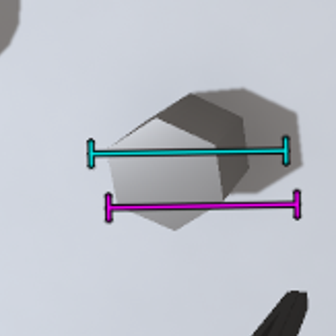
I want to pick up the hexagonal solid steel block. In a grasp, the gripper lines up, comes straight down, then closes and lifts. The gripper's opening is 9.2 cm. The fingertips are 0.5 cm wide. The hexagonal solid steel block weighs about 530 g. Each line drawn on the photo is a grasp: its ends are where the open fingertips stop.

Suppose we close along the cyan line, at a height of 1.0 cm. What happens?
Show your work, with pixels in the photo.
Open fingertips: (91, 153) and (285, 150)
Way in: clear.
The fingers overlap it by 2.6 cm from their tips.
Width at the pads: 4.6 cm
Once gripped, the pads press on it head-on.
Weight: about 530 g
Center of mass: (182, 159), 0.1 cm horizontally from the middle of where it's gripped
The pads can hold that.
Answer: It's held firmly, and lifts cleanly.
